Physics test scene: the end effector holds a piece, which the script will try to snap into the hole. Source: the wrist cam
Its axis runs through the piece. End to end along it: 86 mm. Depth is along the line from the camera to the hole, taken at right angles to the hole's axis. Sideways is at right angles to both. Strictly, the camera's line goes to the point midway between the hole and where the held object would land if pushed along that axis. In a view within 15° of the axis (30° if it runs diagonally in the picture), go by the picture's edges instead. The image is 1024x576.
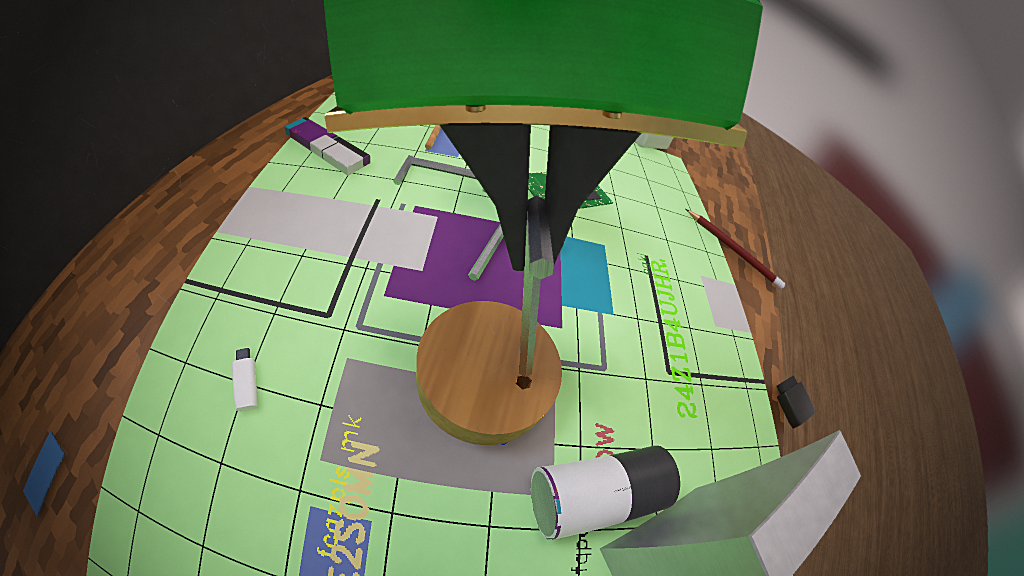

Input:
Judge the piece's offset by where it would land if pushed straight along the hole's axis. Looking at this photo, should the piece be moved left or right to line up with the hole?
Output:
It should be moved right.
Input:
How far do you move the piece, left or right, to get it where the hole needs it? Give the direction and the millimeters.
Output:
1.9 mm right
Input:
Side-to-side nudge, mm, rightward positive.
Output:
1.9 mm
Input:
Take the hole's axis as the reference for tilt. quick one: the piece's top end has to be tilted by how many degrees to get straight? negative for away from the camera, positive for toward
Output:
+4°
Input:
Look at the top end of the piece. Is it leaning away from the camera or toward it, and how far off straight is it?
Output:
Away from the camera, 4 degrees
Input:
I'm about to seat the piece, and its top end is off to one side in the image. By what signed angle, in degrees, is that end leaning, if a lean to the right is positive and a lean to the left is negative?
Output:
-16°
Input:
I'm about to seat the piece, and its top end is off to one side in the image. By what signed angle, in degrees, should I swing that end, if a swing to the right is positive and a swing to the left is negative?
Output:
16°
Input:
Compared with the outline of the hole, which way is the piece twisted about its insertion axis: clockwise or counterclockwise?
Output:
It's twisted counterclockwise.
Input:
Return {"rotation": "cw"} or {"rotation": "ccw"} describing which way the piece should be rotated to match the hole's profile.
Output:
{"rotation": "cw"}
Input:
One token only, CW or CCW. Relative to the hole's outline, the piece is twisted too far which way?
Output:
CCW
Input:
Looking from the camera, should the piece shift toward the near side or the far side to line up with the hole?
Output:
Near side
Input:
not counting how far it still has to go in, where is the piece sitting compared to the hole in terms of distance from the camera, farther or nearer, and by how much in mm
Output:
farther, 2.5 mm
